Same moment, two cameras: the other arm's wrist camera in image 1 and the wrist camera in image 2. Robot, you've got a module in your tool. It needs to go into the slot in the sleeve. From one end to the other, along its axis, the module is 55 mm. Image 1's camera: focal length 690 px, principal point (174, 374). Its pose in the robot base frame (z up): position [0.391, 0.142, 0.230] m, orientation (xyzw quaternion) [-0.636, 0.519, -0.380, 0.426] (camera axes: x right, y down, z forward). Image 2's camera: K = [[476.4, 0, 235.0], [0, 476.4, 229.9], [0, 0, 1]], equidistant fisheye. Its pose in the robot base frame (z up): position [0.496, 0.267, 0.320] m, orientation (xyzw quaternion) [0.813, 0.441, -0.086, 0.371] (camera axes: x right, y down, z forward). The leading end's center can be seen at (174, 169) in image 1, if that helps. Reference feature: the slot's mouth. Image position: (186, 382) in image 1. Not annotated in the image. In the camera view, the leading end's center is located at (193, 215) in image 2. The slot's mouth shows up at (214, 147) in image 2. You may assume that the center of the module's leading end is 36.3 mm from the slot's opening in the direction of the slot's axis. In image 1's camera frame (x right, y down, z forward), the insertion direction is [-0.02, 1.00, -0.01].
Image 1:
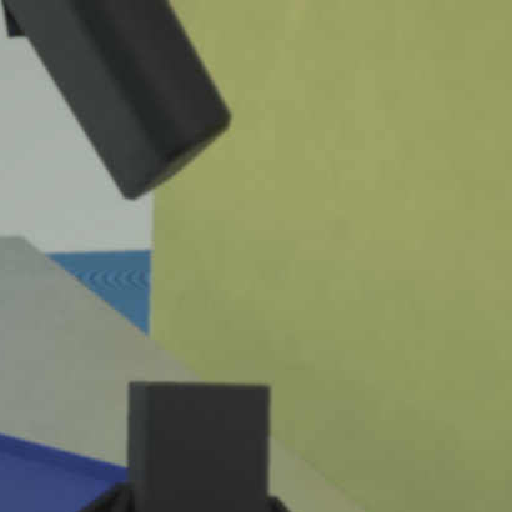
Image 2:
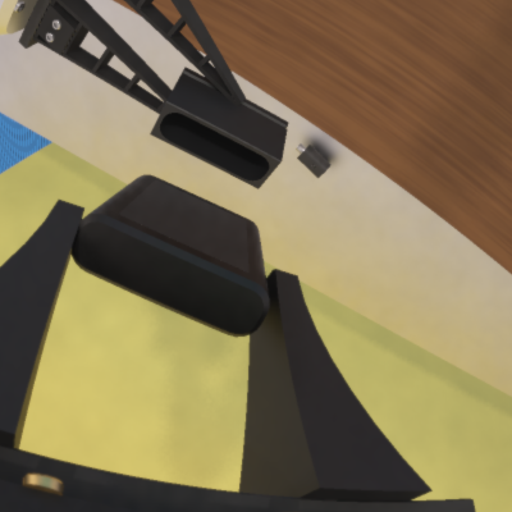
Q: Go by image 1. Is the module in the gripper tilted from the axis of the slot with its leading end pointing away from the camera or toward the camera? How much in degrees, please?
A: Away, 14 deg

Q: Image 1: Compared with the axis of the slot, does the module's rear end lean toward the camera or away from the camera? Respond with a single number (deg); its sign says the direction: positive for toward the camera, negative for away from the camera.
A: 14

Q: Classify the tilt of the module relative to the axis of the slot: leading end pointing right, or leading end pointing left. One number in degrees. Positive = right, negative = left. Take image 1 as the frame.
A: 32

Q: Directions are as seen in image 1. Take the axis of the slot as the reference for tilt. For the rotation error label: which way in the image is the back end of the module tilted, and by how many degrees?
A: Left, 32°

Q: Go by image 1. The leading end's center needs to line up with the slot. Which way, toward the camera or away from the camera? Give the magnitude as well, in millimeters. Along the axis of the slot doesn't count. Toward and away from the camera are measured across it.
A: 0 mm

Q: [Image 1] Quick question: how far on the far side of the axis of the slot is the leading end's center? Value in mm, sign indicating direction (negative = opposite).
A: 0

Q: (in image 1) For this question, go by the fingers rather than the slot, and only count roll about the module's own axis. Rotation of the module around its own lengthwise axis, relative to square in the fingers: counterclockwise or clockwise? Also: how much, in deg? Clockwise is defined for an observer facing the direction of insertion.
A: Clockwise, 3 deg

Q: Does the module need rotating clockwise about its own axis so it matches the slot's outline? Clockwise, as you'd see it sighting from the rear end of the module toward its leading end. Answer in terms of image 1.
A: Yes

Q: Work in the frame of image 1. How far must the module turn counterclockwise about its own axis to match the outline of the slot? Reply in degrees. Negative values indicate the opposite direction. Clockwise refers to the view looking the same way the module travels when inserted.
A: -6

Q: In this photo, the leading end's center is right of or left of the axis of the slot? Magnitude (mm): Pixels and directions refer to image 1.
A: Left, 3 mm
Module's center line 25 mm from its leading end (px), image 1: (95, 33)
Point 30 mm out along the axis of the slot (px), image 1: (190, 206)
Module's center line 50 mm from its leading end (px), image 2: (171, 271)
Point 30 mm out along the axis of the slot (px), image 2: (194, 206)
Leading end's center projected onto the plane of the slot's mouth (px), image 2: (218, 142)
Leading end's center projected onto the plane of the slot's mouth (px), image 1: (170, 381)
